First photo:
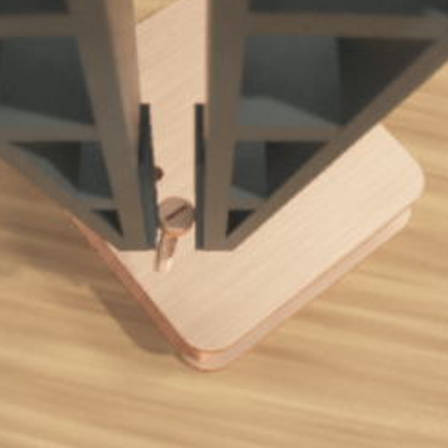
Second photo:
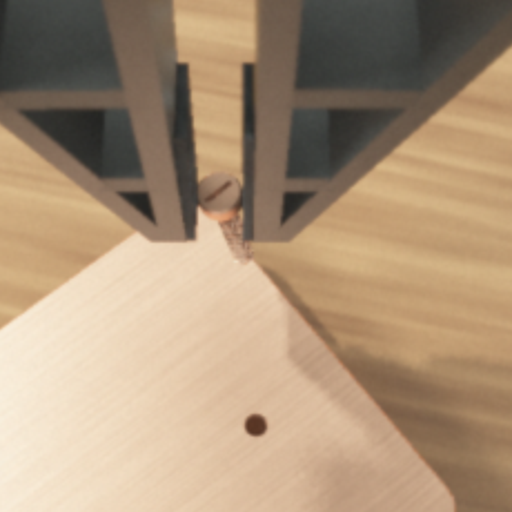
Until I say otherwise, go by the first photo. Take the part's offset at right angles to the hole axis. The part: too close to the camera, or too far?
Too close

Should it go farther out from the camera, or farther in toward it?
Farther out from the camera, 21.7 mm.

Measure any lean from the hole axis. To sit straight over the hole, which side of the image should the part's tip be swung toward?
Right

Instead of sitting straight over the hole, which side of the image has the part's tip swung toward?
Left
